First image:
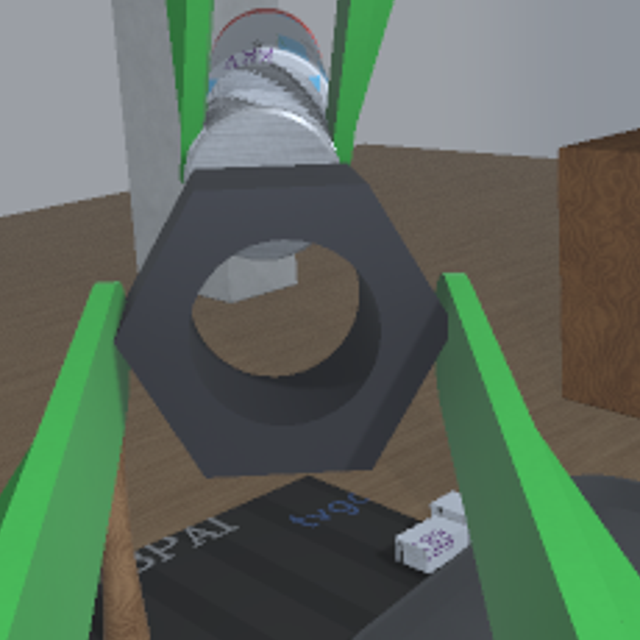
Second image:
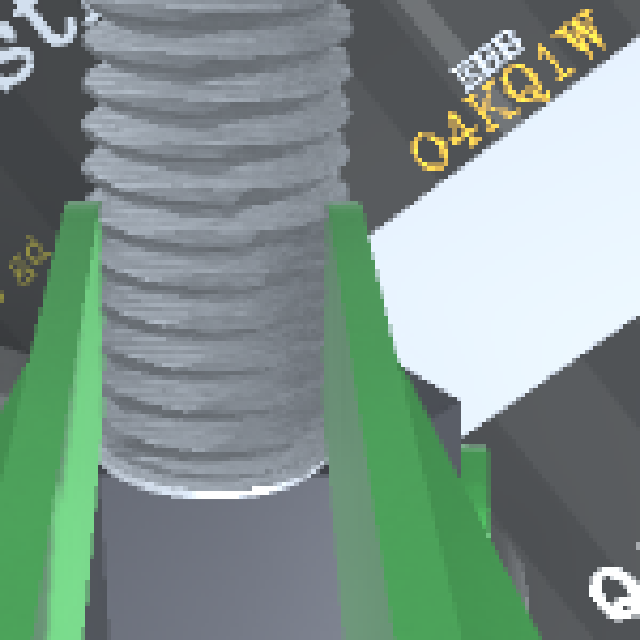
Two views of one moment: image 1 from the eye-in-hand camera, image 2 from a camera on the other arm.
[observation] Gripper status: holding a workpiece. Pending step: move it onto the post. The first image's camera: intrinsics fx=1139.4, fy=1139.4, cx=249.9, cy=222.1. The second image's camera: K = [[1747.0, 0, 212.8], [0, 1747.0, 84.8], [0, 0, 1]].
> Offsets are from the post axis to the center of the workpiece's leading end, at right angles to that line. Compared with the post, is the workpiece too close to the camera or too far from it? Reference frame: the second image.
Too far
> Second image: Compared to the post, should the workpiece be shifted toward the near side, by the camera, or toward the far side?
Toward the near side, 16 mm.
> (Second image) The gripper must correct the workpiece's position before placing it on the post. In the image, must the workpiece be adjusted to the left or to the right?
To the left
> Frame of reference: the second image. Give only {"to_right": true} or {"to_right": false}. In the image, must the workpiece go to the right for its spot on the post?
{"to_right": false}
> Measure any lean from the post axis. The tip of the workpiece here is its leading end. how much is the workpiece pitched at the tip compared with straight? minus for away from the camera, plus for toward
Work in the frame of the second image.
-5°
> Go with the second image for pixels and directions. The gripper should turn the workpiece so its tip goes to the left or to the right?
So the tip goes to the right.
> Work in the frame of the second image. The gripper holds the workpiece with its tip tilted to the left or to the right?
The tip is tilted to the left.
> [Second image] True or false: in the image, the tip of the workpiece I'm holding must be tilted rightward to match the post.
True
